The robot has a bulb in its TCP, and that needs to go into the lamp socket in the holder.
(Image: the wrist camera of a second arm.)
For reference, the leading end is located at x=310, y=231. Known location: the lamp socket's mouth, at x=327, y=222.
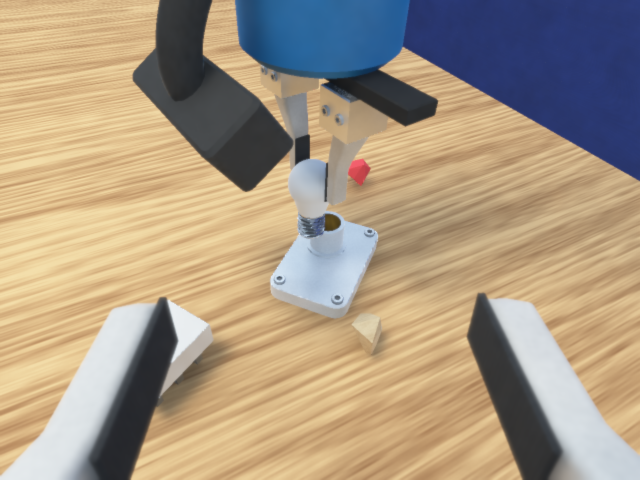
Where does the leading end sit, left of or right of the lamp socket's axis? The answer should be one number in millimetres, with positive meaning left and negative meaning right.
+9
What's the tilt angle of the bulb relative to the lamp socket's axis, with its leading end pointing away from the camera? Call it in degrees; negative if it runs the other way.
-3
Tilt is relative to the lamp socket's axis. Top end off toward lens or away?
away
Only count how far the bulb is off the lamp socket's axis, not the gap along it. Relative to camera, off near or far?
Near
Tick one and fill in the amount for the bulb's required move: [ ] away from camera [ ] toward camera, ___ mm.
Away from camera, 12 mm
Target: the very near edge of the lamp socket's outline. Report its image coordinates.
x=327, y=231
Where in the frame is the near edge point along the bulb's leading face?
x=310, y=239
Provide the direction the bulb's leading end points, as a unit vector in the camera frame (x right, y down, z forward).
[-0.04, 0.76, 0.65]
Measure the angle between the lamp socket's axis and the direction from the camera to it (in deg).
49
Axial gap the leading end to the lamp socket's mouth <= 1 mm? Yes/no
No
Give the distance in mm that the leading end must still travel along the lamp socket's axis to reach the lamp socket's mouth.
4 mm
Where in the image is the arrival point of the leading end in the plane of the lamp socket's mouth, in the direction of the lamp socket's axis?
x=310, y=236
